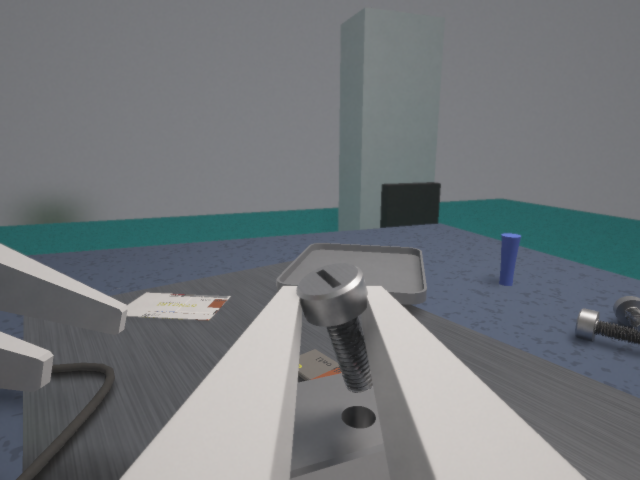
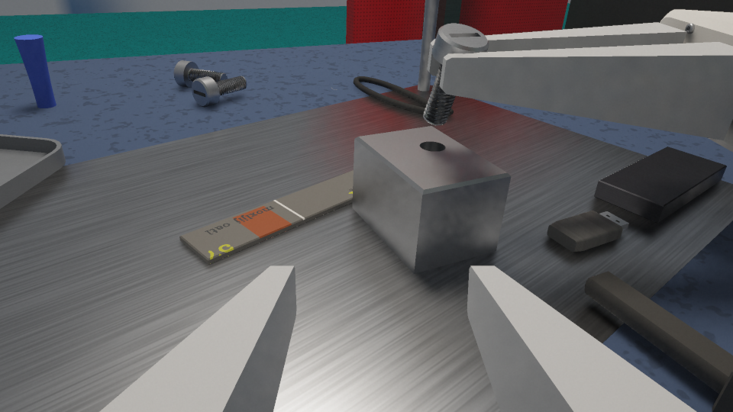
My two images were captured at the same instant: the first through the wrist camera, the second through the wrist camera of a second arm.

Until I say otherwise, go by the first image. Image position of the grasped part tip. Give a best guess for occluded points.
(361, 381)
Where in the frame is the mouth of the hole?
(358, 416)
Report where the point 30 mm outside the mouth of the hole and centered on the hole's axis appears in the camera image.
(360, 343)
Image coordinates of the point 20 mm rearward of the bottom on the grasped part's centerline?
(347, 338)
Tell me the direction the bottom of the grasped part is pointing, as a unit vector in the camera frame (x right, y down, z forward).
[0.28, 0.89, 0.35]
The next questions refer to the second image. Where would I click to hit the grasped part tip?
(434, 118)
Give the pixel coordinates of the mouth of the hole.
(432, 146)
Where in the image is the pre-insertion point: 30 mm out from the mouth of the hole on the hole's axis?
(439, 87)
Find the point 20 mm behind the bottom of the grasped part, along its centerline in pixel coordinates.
(447, 83)
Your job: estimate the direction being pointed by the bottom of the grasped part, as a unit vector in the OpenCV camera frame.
[-0.20, 0.69, 0.69]
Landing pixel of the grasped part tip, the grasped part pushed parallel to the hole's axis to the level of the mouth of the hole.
(431, 145)
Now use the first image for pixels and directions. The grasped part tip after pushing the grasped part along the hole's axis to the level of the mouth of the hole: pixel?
(360, 415)
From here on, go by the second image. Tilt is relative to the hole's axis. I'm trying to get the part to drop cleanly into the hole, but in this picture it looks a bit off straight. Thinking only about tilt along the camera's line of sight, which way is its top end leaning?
Toward the camera
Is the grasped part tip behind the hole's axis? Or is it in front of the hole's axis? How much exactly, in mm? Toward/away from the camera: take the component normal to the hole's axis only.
1 mm behind
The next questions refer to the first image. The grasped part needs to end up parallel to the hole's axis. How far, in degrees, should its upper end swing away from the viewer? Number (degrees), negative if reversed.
9.9
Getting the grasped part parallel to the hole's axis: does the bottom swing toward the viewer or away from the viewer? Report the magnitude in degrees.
9.9 deg toward
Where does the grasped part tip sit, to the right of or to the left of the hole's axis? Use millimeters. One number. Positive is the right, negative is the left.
1
